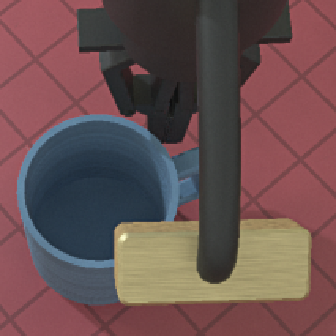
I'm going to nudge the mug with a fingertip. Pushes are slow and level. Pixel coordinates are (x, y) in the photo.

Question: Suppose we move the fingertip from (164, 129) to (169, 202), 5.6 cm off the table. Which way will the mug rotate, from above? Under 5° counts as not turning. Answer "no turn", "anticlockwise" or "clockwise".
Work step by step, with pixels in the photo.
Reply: In the photo, it goes mostly down.
The center of mass is at (107, 215). Projected to the push's height, it's at (108, 204).
The push's line passes right of the center of mass.
Pushing down, right of the center of mass, turns it clockwise.
Answer: clockwise
